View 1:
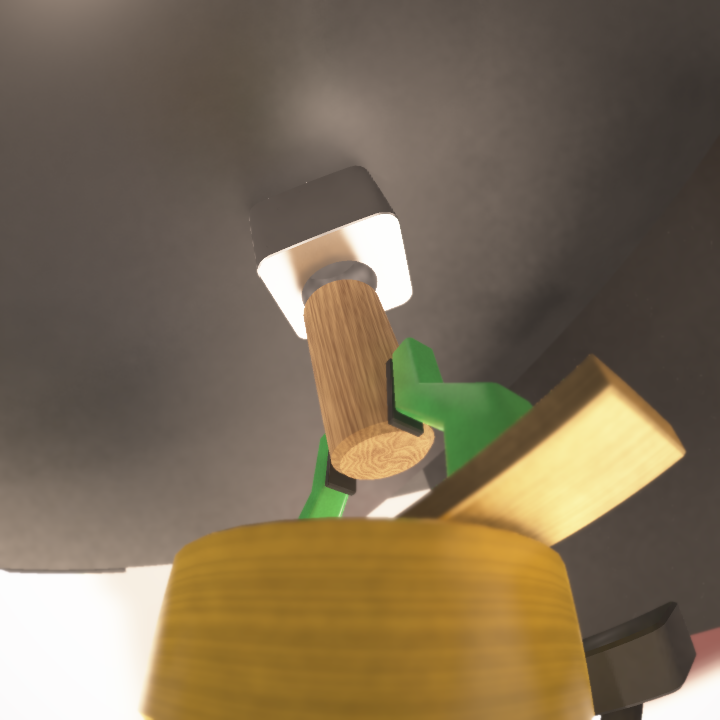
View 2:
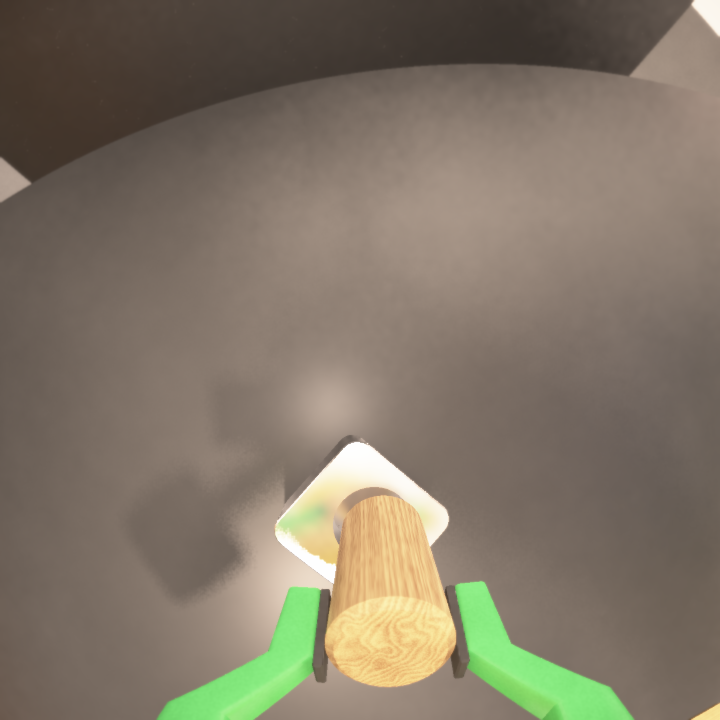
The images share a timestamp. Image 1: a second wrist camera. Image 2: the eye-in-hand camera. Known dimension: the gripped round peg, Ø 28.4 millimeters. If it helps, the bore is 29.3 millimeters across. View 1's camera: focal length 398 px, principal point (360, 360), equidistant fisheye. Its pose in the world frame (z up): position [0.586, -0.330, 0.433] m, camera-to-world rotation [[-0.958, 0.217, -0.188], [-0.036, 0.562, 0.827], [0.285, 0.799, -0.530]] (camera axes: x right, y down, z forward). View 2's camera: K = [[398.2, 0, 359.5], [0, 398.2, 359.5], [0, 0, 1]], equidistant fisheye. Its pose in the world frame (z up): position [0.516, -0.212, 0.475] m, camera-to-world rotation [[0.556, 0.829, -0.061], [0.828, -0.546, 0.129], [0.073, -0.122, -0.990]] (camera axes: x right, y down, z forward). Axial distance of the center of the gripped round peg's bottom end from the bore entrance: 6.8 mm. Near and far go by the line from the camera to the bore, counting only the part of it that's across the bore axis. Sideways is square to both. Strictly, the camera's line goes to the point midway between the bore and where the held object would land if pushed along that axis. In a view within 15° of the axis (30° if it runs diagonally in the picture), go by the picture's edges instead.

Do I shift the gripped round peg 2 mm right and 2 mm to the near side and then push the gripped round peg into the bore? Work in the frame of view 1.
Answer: No. Tilt the gripped round peg's back end 10° to the far side, pivoting on its tip. Then make that move, and slide it straight in.
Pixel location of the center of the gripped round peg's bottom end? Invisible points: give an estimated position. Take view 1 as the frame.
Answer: (341, 308)
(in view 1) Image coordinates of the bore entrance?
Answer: (340, 290)
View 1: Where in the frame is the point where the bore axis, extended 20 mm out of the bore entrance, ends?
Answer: (355, 331)
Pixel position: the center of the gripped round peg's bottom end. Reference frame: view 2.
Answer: (382, 530)
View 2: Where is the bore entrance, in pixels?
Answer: (373, 525)
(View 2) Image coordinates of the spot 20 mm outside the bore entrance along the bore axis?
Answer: (379, 542)
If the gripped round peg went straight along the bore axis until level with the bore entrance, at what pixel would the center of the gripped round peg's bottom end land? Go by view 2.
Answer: (380, 524)
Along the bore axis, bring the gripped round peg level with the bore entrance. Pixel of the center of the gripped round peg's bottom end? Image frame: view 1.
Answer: (336, 295)
